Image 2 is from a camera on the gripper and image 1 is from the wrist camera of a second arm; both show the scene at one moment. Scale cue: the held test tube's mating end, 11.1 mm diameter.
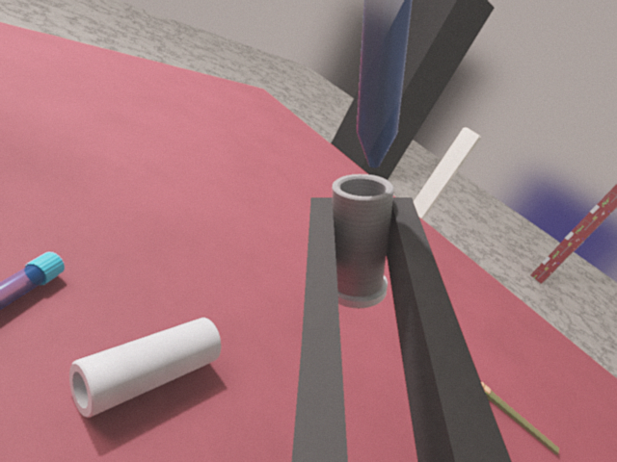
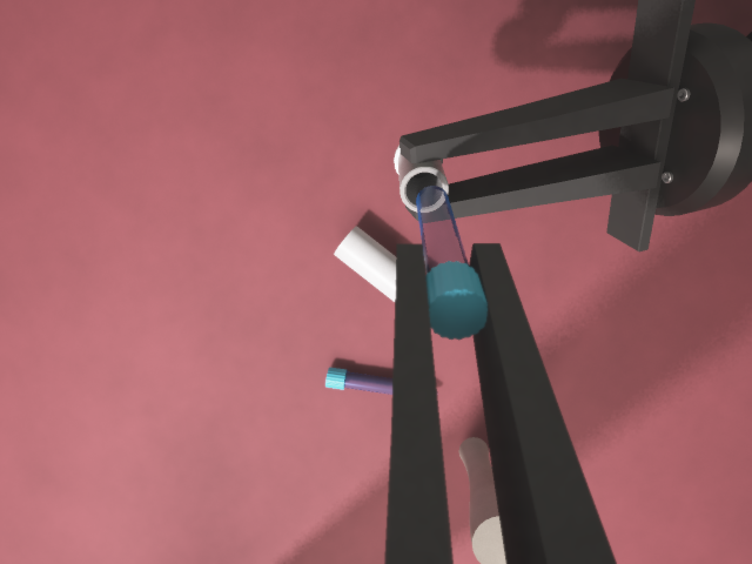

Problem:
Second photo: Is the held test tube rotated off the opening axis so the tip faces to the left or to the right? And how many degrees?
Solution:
0°
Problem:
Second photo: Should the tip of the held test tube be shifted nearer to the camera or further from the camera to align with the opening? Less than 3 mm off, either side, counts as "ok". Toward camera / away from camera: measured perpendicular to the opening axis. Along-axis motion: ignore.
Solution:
ok
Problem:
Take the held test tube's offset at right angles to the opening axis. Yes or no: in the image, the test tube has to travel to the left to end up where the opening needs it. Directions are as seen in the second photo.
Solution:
Yes
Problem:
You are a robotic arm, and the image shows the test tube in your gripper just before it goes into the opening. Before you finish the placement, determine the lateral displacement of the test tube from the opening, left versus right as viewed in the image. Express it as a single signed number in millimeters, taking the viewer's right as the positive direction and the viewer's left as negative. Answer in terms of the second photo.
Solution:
+2.0 mm
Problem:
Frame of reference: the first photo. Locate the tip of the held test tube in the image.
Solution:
(373, 165)
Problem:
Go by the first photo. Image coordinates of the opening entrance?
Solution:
(363, 185)
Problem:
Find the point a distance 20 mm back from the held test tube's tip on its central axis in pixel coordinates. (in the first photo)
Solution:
(379, 93)
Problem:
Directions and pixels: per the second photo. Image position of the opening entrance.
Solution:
(424, 190)
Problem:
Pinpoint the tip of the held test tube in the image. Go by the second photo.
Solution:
(430, 190)
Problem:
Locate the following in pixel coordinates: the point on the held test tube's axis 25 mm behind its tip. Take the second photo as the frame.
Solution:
(436, 219)
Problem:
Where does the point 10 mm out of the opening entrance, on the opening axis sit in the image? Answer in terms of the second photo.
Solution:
(426, 200)
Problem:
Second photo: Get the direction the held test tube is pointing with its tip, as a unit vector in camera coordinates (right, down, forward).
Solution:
[0.01, -0.51, 0.86]
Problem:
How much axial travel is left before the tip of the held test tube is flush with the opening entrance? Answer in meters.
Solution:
0.0069 m
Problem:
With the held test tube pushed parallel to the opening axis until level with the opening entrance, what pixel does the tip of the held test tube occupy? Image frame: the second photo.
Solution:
(428, 183)
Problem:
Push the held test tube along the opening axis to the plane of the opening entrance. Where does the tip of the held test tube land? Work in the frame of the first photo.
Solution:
(372, 188)
